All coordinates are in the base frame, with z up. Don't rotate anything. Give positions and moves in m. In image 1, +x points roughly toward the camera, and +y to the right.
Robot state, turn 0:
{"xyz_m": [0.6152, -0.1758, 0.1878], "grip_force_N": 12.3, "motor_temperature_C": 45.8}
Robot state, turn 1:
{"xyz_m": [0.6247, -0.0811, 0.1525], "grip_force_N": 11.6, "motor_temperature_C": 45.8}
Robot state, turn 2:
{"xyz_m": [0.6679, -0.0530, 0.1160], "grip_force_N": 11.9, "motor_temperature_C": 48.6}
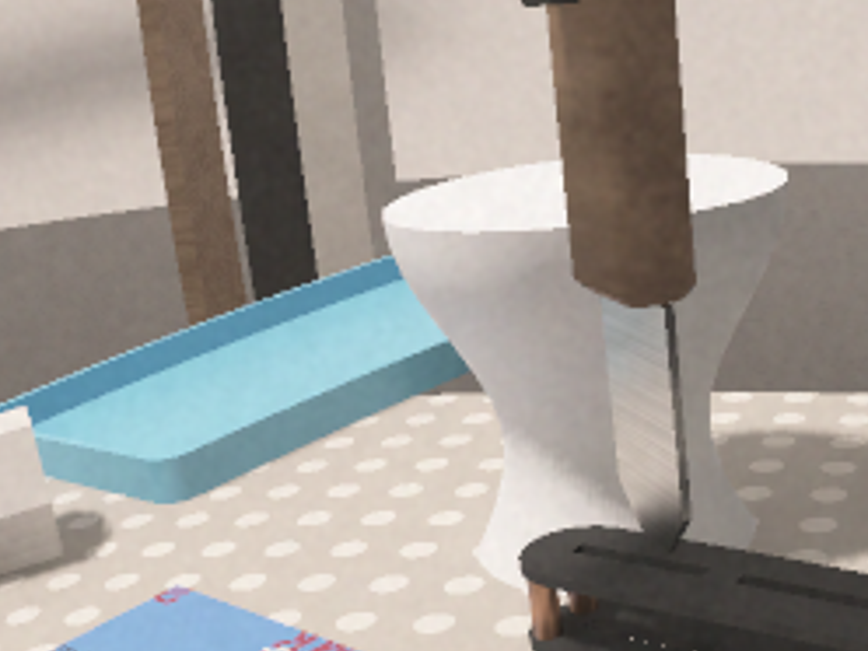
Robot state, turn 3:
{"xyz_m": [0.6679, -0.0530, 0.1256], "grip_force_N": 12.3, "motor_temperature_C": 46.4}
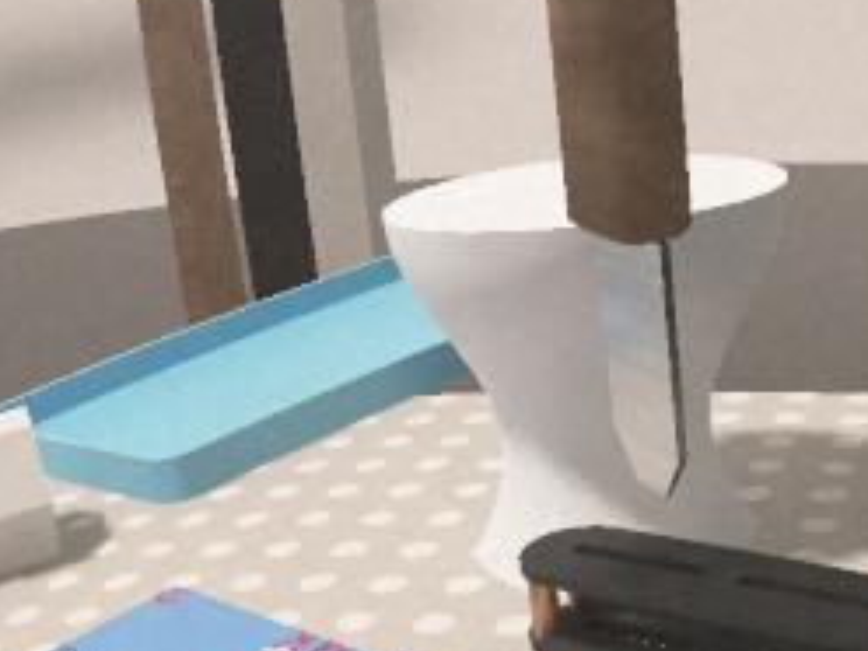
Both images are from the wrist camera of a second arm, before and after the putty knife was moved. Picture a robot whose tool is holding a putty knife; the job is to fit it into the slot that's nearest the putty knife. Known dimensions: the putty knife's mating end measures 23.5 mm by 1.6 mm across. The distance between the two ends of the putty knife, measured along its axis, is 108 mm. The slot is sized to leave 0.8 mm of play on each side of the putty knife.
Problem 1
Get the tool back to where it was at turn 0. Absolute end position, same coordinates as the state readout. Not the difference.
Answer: [0.6152, -0.1758, 0.1878]
